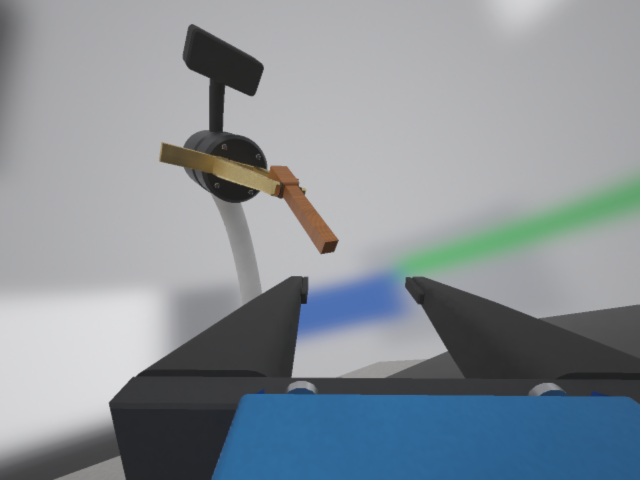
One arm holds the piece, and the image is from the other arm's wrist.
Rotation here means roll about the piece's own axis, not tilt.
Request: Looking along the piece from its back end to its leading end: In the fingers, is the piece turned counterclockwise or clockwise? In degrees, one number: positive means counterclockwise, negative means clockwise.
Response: -14
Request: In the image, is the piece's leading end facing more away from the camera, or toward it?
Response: Toward
